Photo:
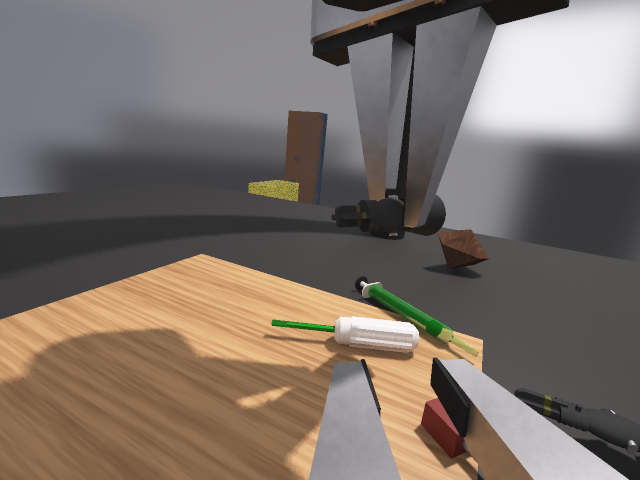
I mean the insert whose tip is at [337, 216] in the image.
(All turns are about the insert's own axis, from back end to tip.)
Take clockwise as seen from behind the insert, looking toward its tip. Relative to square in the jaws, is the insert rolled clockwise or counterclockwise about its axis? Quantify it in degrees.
11° clockwise
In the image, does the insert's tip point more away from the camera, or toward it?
toward
